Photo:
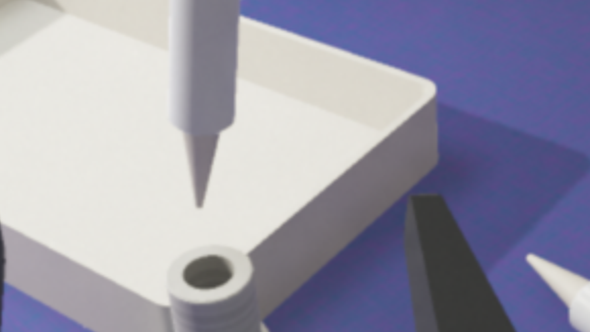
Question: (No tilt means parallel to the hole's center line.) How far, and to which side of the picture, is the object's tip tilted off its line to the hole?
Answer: 9° to the left
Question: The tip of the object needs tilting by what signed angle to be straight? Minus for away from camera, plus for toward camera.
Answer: -5°
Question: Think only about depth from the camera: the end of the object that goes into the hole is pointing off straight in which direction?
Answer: Toward the camera
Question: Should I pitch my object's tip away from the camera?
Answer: Yes.
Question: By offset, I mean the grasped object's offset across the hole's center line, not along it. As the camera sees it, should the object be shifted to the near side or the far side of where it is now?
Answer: the near side
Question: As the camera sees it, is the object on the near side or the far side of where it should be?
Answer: the far side
